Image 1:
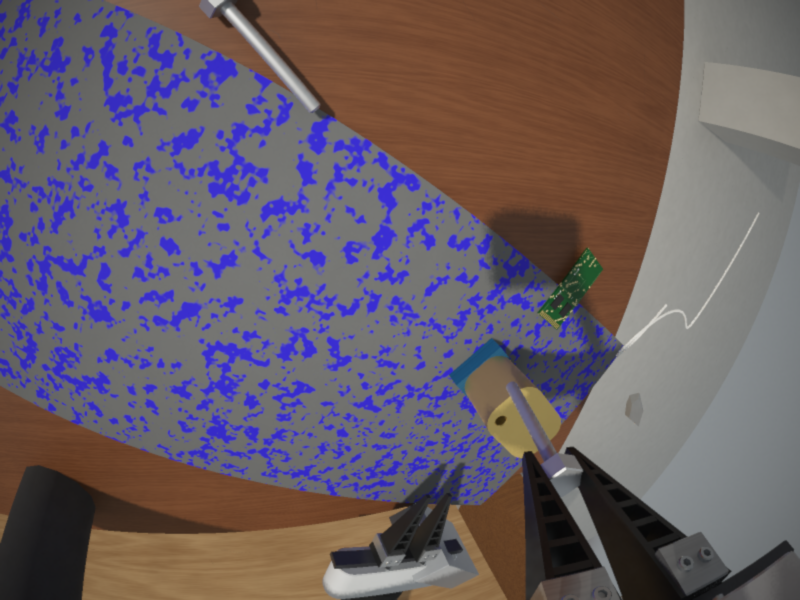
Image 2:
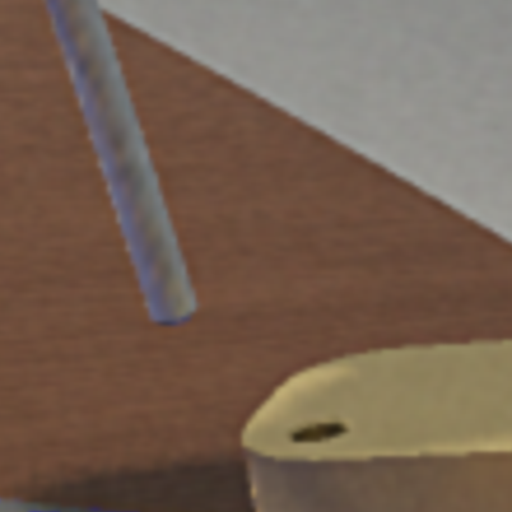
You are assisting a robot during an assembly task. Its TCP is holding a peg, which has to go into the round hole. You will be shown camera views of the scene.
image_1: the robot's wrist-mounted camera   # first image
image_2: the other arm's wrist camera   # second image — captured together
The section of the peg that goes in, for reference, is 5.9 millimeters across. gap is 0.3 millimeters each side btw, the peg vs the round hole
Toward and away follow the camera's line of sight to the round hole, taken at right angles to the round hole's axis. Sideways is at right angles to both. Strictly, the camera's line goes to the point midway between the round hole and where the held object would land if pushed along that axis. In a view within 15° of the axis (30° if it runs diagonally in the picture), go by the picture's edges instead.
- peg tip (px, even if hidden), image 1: (511, 385)
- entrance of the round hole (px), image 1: (500, 421)
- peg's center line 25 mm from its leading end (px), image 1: (526, 413)
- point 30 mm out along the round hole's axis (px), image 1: (522, 453)
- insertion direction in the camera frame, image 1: [-0.14, -0.26, 0.95]
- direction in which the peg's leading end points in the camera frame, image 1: [-0.01, -0.29, 0.96]
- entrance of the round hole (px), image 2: (318, 429)
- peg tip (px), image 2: (176, 319)
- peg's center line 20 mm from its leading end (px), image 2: (128, 170)
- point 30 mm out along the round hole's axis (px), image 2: (271, 171)
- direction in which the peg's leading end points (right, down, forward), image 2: [0.33, 0.89, 0.33]
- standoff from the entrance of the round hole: 9 mm
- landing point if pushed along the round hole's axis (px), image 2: (190, 388)
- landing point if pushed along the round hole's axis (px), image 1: (504, 377)

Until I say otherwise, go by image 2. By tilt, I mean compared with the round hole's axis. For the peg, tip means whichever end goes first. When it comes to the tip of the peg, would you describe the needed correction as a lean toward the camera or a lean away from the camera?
Toward

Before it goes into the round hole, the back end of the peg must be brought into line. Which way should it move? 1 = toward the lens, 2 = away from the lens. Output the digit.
2

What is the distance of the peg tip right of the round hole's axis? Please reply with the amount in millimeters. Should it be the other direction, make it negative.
-14

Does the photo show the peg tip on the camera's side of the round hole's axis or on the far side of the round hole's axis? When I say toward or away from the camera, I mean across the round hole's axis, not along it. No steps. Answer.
far side

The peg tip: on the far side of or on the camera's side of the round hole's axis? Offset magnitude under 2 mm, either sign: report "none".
far side

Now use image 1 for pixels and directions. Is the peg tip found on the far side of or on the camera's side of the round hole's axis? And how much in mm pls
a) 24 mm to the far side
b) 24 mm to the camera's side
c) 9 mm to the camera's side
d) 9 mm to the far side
b

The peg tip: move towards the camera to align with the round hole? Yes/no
no
